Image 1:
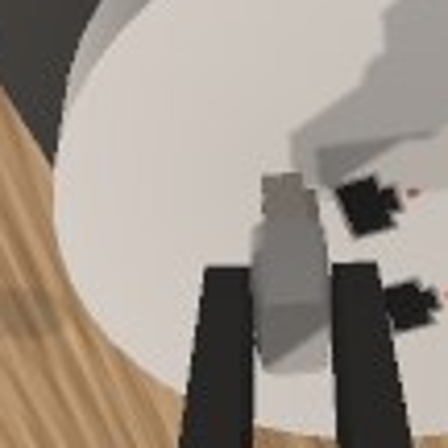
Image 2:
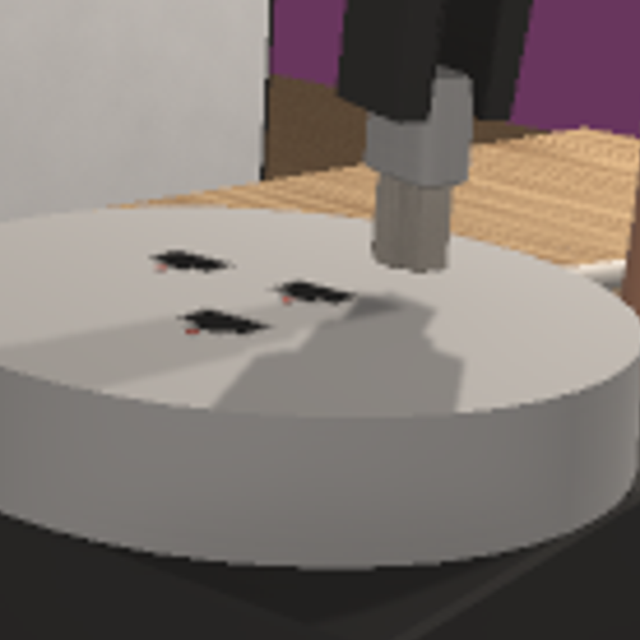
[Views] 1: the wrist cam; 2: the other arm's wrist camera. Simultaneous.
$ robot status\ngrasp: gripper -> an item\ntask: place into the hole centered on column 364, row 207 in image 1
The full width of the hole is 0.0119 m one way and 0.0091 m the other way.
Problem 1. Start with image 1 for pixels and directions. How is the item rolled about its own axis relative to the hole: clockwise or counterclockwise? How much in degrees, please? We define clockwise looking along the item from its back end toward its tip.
clockwise, 19°
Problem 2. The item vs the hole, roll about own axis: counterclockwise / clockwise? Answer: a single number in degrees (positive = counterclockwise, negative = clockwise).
-19
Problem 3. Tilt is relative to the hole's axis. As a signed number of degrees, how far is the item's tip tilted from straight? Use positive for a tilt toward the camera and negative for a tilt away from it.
-3°
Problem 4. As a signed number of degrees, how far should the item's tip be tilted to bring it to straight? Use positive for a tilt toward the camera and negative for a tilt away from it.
+3°
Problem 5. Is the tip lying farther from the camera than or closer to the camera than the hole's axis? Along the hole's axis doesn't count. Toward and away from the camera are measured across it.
closer
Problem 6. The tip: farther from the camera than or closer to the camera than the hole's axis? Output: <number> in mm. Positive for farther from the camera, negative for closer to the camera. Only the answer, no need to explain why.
-8
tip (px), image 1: [282, 201]
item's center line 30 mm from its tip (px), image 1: [293, 327]
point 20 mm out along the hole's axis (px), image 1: [376, 289]
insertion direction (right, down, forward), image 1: [-0.04, -0.71, 0.70]
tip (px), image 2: [408, 262]
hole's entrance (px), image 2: [316, 292]
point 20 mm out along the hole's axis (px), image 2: [322, 173]
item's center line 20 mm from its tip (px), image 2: [418, 144]
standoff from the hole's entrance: 5 mm
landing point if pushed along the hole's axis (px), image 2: [406, 293]
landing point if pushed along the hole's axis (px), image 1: [281, 180]
